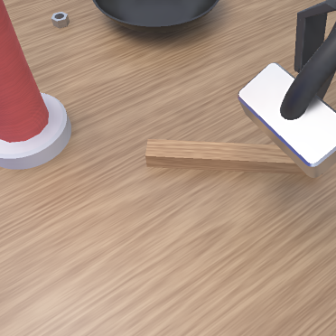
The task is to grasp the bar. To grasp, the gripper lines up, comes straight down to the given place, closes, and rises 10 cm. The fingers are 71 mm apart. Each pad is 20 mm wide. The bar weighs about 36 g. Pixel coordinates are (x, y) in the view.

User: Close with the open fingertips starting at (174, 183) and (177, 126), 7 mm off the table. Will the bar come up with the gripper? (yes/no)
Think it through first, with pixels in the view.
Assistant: Way in: clear.
The fingers overlap it by 10 mm from their tips.
Width at the pads: 21 mm
Once gripped, the pads press on it head-on.
Weight: about 36 g
Center of mass: (234, 157), 56 mm horizontally from the middle of where it's gripped
The pads can hold that.
Answer: yes
